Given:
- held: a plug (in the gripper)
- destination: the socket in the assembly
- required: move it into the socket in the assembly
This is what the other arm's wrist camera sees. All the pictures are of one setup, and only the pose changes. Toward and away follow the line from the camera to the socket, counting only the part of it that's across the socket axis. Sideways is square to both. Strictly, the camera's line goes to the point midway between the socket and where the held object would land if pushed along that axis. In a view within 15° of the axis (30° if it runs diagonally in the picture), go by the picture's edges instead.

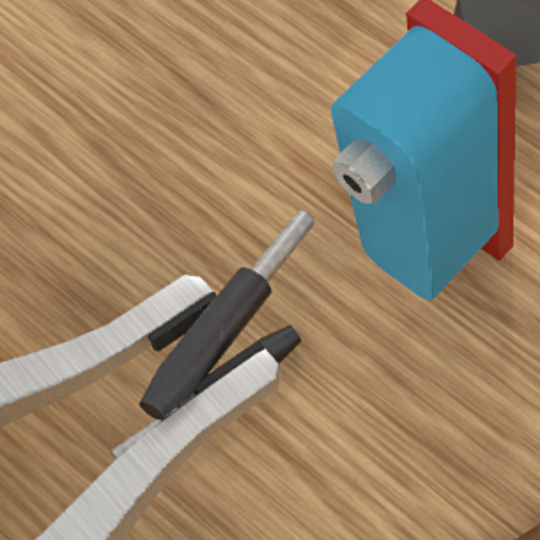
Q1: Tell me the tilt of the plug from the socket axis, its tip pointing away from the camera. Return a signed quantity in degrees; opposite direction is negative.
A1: 15.4

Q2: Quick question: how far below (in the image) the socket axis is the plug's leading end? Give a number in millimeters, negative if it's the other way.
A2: -1.6

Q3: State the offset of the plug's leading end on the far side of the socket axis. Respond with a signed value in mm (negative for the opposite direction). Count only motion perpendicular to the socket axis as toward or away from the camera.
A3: 4.5
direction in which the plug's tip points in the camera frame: [0.44, -0.73, 0.52]

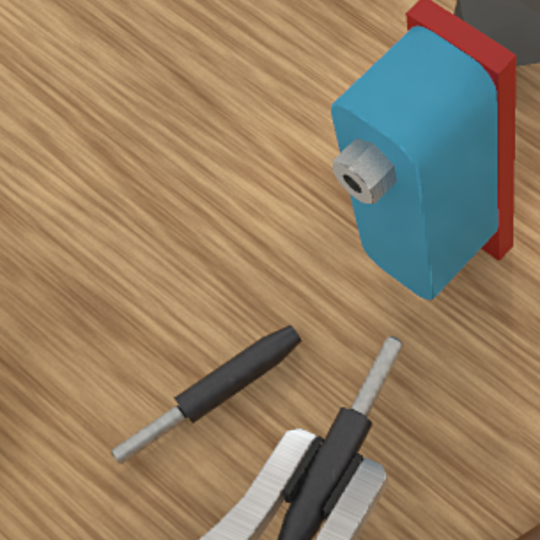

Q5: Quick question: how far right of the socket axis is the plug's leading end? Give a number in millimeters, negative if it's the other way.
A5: 27.3

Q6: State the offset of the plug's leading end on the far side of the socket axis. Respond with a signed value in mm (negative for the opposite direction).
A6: 20.5
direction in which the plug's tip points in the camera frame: [0.41, -0.86, 0.29]

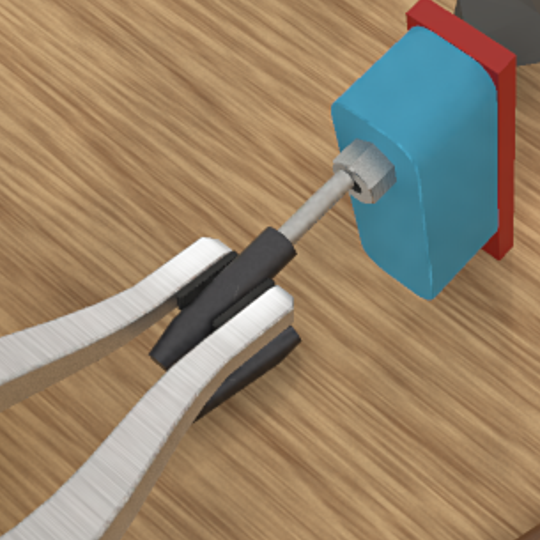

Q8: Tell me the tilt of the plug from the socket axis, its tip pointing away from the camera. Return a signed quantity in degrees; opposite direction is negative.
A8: 0.0

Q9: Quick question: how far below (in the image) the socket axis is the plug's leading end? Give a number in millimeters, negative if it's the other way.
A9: -1.6

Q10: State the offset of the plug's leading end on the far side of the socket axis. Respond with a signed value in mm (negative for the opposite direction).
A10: -2.7
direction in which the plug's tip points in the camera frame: [0.63, -0.71, 0.31]

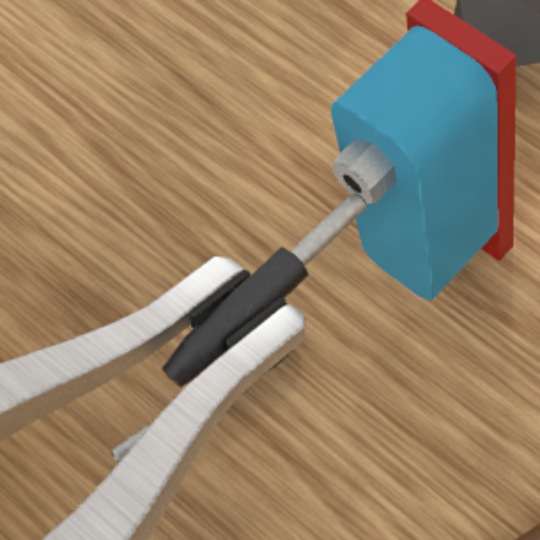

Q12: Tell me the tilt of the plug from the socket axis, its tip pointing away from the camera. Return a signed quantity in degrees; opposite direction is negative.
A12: -0.6

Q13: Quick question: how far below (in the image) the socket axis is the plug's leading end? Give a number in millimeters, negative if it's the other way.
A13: 3.1

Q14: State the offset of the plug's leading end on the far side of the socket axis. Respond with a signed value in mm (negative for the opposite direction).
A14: 2.3
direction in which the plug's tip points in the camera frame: [0.65, -0.70, 0.30]

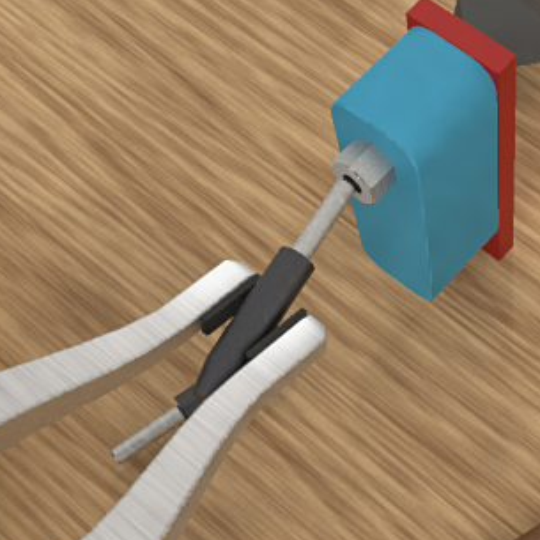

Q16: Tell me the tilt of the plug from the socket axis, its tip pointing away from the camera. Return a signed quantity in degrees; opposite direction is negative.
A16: 5.5

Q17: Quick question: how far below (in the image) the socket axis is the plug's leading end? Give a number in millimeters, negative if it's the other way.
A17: -0.6

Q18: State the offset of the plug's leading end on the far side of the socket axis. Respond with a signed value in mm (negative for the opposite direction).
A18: -1.0
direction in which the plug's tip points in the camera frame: [0.46, -0.82, 0.35]

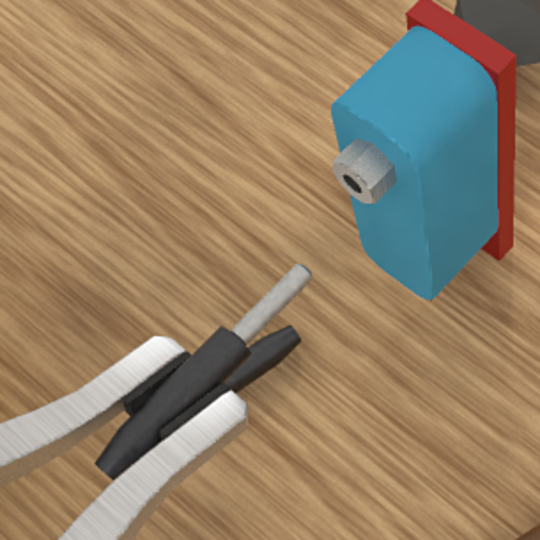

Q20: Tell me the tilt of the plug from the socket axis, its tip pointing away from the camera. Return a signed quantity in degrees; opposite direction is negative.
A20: 0.0

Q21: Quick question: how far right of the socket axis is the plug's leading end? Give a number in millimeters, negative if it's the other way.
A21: 5.1

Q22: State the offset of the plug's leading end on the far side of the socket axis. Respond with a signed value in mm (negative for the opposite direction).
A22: -6.2
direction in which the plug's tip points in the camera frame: [0.63, -0.71, 0.31]

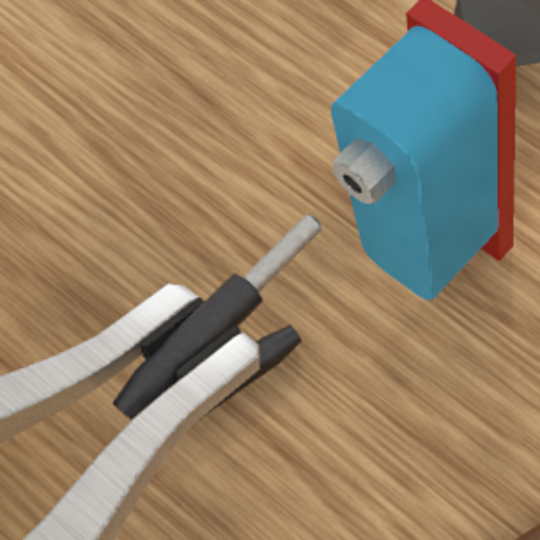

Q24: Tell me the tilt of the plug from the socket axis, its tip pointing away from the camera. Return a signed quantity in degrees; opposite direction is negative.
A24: 0.0

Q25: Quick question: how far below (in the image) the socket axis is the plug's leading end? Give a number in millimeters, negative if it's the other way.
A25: 0.0

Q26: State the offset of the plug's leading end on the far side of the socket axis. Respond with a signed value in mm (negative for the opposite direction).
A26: 0.0
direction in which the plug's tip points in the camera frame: [0.63, -0.71, 0.31]

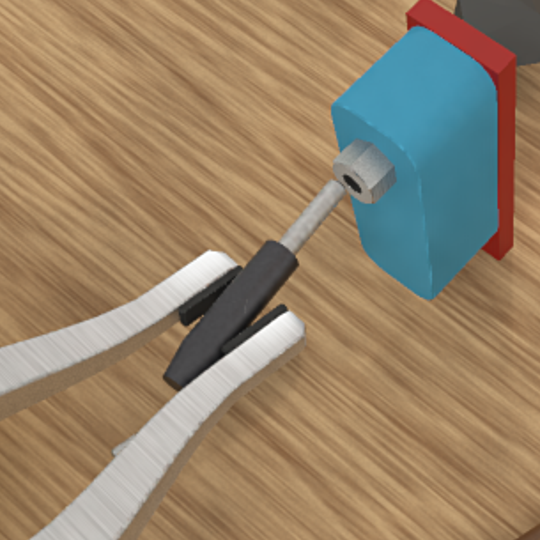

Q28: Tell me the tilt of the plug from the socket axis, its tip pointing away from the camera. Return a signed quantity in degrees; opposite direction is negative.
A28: 8.2

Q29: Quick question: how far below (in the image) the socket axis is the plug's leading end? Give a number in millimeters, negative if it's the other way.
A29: -1.5

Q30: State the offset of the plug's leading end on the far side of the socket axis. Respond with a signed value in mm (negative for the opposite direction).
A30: -1.0
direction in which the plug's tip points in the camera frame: [0.51, -0.75, 0.42]
